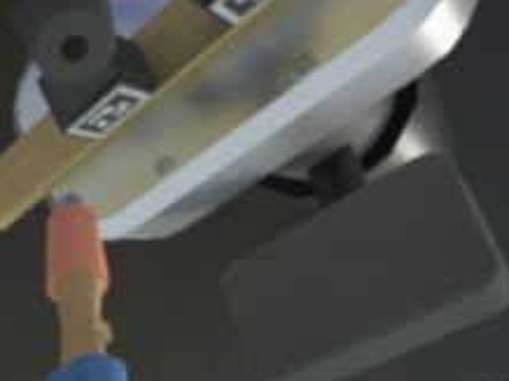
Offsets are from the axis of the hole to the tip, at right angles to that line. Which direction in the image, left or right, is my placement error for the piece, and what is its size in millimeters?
Left, 3 mm
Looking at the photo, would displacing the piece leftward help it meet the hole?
No
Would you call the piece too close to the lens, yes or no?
No
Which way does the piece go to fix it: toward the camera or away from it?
Toward the camera, 15 mm.
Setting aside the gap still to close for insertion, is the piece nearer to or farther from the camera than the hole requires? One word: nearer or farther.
farther
